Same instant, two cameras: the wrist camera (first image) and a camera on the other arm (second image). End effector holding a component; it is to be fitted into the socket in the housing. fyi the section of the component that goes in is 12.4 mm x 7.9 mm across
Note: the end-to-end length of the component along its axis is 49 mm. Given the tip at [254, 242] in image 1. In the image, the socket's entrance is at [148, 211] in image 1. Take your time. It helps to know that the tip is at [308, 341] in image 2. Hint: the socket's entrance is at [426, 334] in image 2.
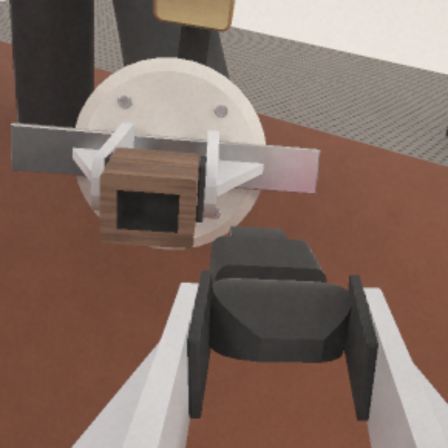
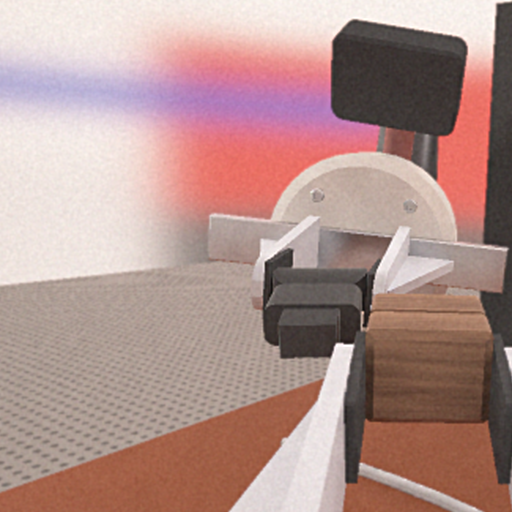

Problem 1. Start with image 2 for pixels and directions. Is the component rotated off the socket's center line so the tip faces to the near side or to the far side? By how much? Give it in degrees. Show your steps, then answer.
Tip at [308, 341]
30 mm back along its center line: [319, 297]
If it were straight, that would be at [326, 302]
The difference has a component of 3.4 px to the near side
At about 3.71 px/mm, that's 3.4 / 3.71 = 0.9 mm
Its rear end leans asin(0.9 / 30) = 2° that way, so its tip points to the far side
Answer: 2° to the far side

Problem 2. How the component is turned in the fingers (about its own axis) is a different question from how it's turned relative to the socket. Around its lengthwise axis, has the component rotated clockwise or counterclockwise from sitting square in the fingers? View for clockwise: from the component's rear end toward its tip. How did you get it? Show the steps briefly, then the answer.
Across its tip, its midline runs from [279, 342] to [336, 341]
Square in the fingers, that would run from [279, 340] to [335, 343]
So it's rolled about 4° clockwise
Answer: Clockwise

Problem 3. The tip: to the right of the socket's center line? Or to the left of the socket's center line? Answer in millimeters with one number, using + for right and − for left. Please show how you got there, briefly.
Tip at [308, 341], socket at [426, 334]
Gap along the axis ≈ 5.1 mm
Pushed straight in, it lands at [304, 350]
Its miss has a component of 116.0 px left
Scale that way ≈ 4.88 px/mm
Offset = 116.0 / 4.88 = 23.8 mm
Answer: -23.8

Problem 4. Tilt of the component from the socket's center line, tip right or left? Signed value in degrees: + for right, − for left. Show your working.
Tip at [308, 341]
30 mm back along its center line: [319, 297]
If it were straight, that would be at [326, 302]
The difference has a component of 8.2 px left
At about 3.93 px/mm, that's 8.2 / 3.93 = 2.1 mm
Its rear end leans asin(2.1 / 30) = 4° that way, so its tip points right
Answer: 4

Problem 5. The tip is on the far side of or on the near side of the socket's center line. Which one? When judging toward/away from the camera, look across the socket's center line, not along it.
Far side

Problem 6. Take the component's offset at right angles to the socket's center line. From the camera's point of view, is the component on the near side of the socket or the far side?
The far side.

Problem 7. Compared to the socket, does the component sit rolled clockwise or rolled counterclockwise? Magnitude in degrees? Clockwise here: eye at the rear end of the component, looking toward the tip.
1° clockwise
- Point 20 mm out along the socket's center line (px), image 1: [138, 246]
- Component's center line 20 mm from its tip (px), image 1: [266, 278]
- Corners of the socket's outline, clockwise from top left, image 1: [117, 189], [179, 194], [177, 233], [116, 229]
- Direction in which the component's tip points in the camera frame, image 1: [-0.18, -0.37, 0.91]
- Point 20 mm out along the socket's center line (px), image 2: [424, 307]
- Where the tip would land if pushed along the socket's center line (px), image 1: [253, 234]

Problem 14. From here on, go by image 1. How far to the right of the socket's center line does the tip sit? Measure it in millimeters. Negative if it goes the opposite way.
24.9

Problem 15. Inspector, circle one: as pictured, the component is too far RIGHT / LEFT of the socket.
Right
